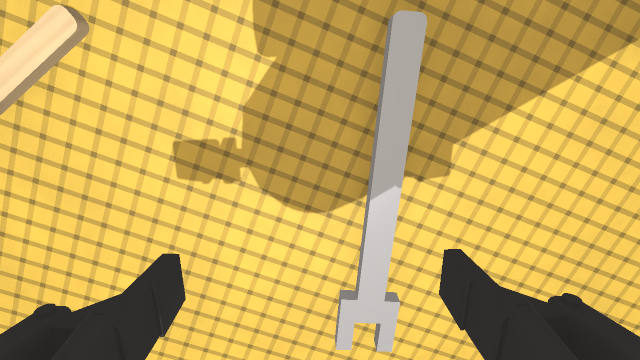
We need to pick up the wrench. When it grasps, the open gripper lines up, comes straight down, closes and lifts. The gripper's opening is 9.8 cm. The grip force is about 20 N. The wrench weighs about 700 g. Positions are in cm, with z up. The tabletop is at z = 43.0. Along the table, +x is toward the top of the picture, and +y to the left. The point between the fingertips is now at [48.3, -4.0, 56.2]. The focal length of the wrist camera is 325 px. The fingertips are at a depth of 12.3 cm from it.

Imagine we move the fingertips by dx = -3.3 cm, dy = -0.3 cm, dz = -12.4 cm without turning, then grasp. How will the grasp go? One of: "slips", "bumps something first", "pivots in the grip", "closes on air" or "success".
bumps something first

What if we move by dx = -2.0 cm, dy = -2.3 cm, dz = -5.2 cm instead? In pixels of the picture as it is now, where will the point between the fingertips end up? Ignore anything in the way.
[354, 251]

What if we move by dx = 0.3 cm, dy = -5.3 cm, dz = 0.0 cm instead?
[453, 266]
